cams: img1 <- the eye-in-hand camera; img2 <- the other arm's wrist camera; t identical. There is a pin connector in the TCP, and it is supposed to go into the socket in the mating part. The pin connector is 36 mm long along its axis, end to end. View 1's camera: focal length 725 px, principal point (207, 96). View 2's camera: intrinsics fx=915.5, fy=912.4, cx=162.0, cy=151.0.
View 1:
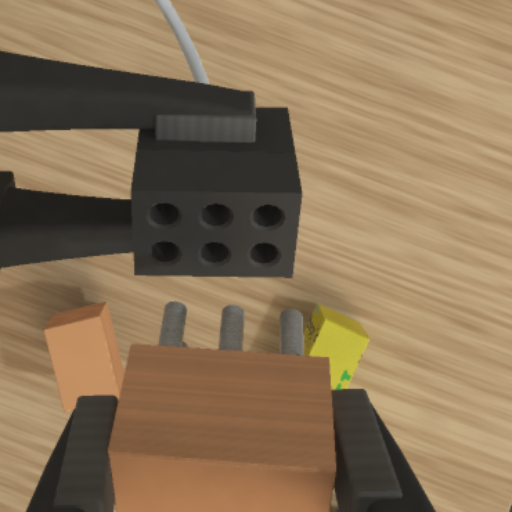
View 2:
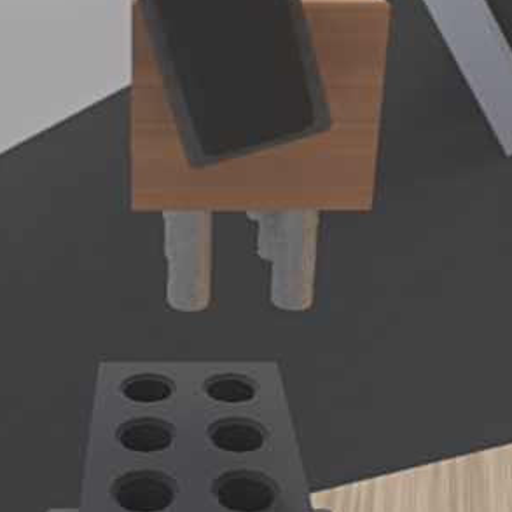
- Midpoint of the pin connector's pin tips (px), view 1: (232, 332)
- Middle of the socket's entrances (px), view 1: (215, 236)
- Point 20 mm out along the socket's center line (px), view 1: (215, 301)
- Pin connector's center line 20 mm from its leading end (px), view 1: (226, 417)
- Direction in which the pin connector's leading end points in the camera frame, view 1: [0.09, -0.54, 0.84]
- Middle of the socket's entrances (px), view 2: (192, 433)
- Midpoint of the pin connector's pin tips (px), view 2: (230, 253)
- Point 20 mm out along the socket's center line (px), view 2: (193, 294)
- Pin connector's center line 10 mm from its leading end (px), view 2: (232, 182)
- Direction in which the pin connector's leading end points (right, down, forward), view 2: [-0.01, 0.94, 0.35]
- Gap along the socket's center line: 24.0 mm
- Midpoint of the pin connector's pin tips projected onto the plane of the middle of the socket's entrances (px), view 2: (226, 418)
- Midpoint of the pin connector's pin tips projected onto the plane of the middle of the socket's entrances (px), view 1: (229, 251)
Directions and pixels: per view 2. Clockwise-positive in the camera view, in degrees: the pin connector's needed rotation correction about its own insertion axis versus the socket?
2°
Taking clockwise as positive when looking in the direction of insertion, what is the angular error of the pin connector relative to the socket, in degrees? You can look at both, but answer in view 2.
-2°
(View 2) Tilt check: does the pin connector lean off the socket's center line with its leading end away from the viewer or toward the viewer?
Away
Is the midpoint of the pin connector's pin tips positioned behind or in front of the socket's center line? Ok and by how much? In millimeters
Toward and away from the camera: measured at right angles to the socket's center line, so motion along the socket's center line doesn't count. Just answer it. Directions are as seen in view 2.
4.0 mm behind
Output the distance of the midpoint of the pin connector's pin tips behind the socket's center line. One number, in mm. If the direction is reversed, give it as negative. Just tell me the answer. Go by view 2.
4.0
